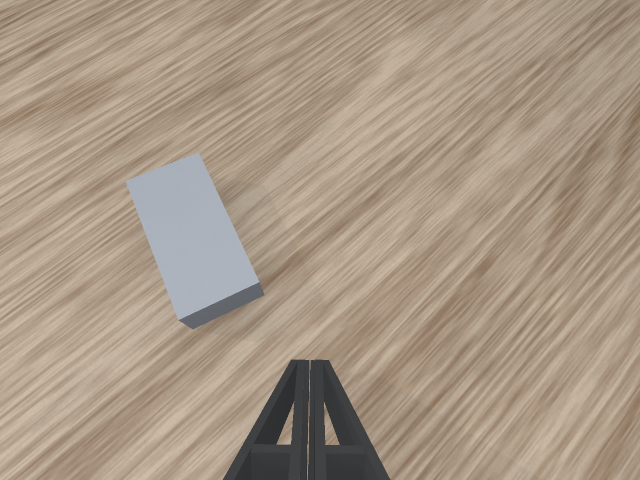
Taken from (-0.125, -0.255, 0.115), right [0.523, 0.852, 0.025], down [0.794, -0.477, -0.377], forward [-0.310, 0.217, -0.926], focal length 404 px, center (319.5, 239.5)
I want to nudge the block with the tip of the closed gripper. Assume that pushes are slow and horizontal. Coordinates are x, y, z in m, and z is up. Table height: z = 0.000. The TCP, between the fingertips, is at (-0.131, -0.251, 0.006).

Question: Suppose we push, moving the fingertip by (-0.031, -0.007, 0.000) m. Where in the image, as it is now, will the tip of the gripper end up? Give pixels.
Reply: (229, 290)

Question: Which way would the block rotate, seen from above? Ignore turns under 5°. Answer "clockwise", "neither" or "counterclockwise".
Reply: neither
